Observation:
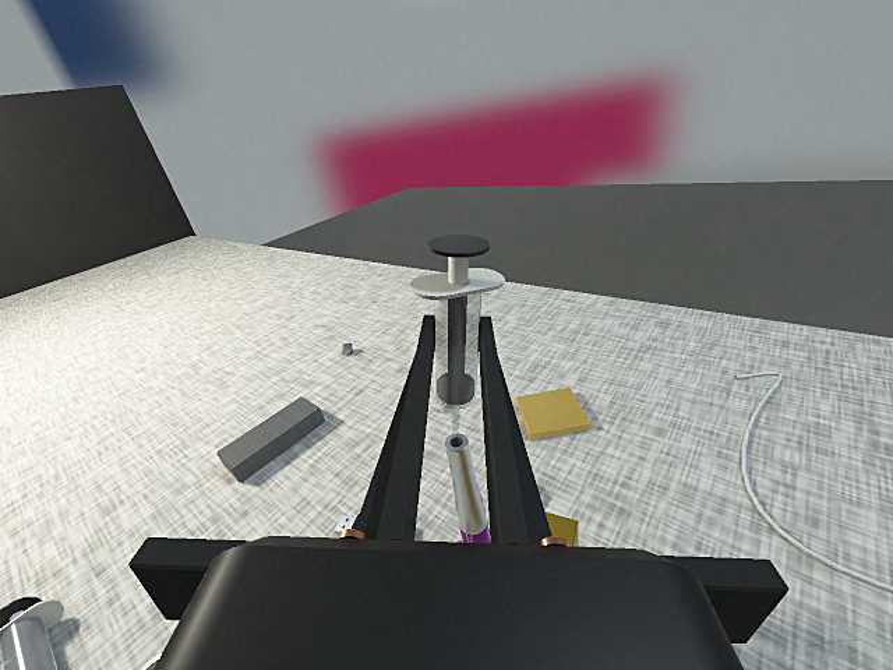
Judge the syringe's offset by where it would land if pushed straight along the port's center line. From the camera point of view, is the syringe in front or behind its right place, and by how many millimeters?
Behind, 9.2 mm
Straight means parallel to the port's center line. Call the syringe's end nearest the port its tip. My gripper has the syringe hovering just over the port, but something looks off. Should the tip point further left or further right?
Further right.
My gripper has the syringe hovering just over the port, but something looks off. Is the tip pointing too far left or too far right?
Too far left.
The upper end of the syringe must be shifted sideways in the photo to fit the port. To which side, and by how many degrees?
Left, 10°
